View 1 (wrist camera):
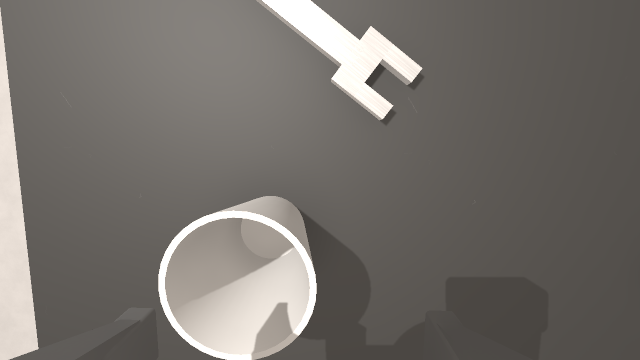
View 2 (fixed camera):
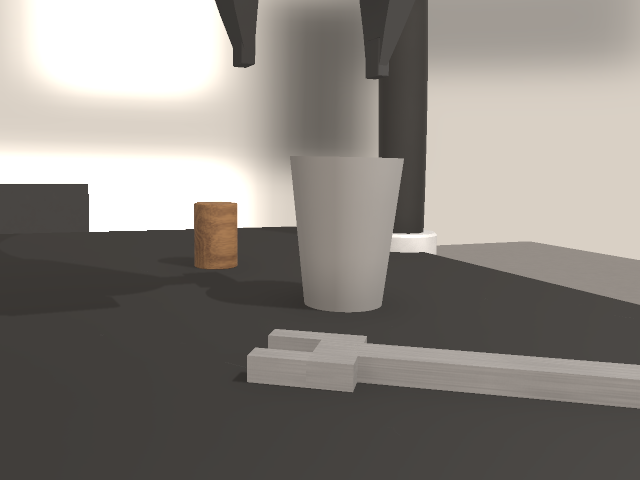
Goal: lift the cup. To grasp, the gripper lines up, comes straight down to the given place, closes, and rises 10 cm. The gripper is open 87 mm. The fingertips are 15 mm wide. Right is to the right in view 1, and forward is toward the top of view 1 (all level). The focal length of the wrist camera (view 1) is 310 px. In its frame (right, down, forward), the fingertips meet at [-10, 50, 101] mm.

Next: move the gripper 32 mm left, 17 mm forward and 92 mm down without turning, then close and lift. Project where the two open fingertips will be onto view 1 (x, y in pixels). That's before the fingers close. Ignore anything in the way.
[183, 214] and [324, 215]

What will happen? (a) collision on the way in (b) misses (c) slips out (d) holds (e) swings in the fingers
d

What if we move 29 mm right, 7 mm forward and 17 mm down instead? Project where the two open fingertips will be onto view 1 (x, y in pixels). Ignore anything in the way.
[255, 289] and [485, 291]

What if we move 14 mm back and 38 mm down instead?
[204, 308] and [395, 310]

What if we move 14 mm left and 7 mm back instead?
[118, 352] and [381, 355]

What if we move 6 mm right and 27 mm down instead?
[206, 292] and [416, 294]

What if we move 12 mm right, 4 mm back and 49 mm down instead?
[236, 277] and [416, 279]
